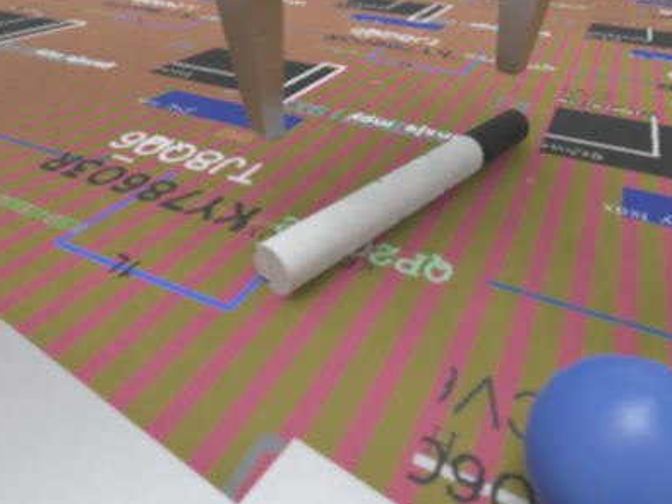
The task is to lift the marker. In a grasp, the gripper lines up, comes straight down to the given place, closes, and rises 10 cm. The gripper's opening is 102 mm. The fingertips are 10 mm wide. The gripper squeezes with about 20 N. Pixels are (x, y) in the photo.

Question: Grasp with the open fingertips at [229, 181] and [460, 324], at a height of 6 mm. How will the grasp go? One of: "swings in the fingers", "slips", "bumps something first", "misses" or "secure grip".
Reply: secure grip
